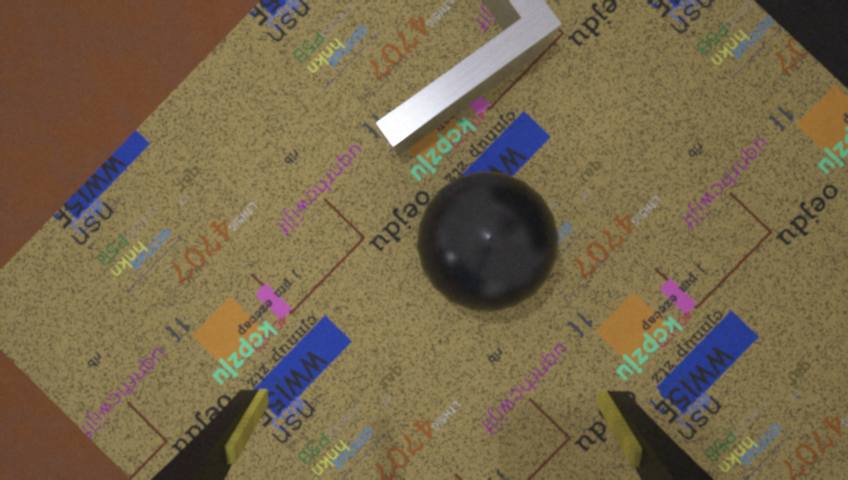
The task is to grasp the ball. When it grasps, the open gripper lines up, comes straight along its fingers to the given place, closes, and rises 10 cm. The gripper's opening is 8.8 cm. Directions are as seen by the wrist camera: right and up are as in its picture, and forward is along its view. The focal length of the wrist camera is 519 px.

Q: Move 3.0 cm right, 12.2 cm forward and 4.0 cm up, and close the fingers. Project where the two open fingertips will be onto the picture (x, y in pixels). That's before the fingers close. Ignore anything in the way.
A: (400, 244) and (576, 244)

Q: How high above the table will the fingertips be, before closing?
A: 4.1 cm

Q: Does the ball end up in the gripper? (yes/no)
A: yes

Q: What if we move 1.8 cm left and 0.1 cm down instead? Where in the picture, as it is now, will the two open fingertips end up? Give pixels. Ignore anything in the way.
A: (201, 401) and (529, 402)

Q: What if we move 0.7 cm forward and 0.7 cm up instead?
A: (275, 364) and (589, 365)
